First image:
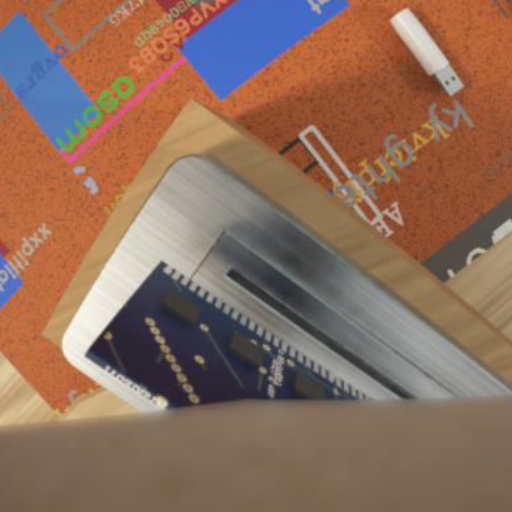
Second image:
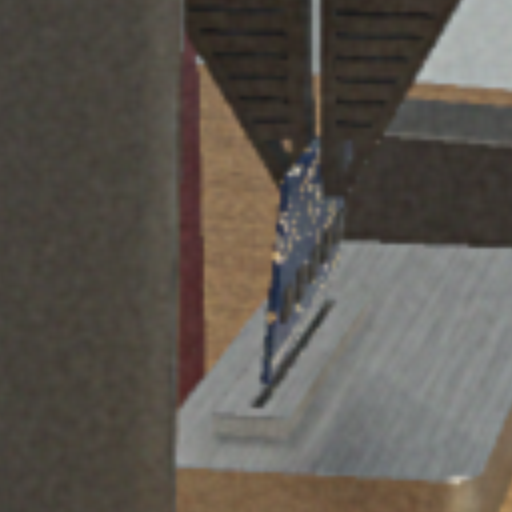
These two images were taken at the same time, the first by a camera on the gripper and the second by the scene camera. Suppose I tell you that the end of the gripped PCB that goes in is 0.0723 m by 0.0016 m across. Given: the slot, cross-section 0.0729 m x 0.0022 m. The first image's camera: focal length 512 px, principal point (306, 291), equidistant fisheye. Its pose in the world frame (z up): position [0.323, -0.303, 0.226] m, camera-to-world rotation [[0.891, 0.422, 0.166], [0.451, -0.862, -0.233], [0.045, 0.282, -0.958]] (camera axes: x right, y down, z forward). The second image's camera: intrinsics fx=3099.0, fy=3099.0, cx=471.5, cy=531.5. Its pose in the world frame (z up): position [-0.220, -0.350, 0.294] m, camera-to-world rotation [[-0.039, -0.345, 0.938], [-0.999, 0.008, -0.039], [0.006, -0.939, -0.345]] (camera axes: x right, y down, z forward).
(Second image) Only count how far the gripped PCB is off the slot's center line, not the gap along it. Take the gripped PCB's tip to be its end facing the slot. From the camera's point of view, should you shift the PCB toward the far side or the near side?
The far side
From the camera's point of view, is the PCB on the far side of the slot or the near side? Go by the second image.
The near side
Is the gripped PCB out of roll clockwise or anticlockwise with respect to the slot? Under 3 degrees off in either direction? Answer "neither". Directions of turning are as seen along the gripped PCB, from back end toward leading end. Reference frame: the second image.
neither
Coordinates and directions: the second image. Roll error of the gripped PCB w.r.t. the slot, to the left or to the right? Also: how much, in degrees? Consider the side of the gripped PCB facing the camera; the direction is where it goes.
Right, 1.3 degrees
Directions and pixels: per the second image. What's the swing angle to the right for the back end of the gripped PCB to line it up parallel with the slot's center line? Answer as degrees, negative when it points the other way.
-6.7
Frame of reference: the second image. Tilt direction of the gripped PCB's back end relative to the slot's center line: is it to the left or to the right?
Right
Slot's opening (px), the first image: (358, 364)
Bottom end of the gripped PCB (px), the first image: (305, 359)
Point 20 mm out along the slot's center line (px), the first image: (372, 406)
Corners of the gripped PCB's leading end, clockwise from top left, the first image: (168, 263), (427, 433), (422, 437), (164, 269)
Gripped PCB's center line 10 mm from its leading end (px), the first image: (304, 385)
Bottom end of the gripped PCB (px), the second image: (299, 328)
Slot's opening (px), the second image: (295, 350)
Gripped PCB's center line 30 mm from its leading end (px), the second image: (316, 175)
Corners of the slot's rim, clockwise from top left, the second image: (324, 300), (335, 300), (262, 405), (251, 404)
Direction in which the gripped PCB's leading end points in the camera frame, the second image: [-0.12, 0.93, 0.35]
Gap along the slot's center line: 8 mm
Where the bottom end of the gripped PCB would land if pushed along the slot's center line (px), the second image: (300, 370)
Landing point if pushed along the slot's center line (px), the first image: (303, 344)
